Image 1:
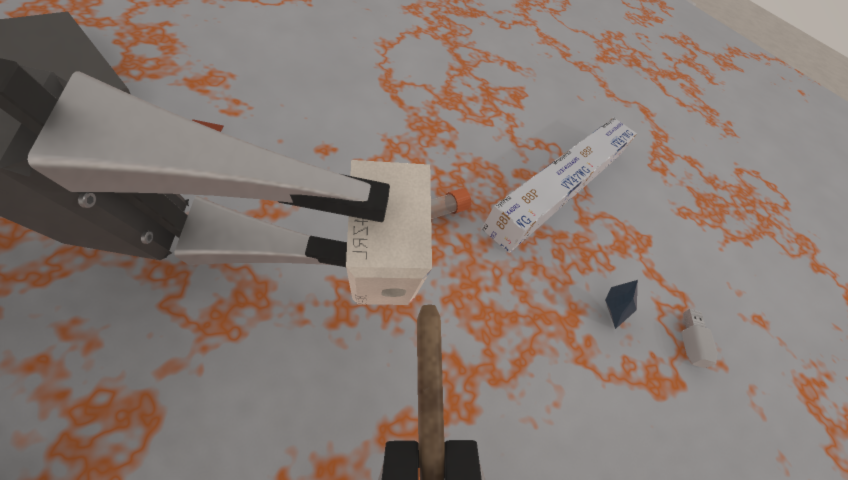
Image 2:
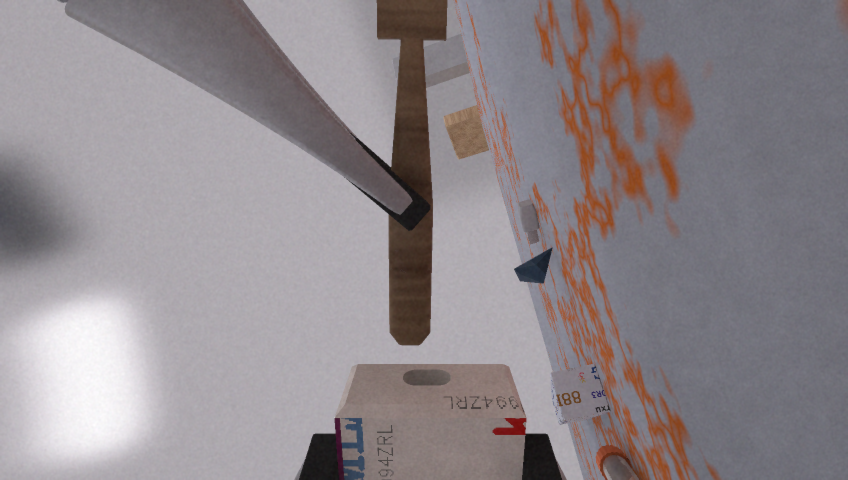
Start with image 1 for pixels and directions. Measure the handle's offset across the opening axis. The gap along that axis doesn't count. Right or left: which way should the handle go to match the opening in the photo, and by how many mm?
Left, 11.8 mm
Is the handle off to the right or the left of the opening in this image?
The right
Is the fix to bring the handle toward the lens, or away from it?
Away from the lens, 4.5 mm.
